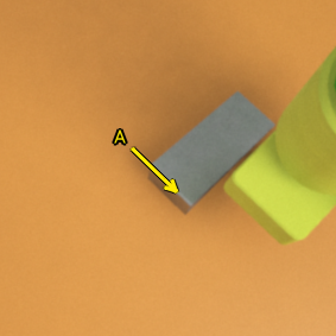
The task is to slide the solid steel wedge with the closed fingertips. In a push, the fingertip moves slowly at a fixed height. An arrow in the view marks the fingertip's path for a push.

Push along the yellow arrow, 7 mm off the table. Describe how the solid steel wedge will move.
It slides, and turns counterclockwise by about 25° (seen from above).
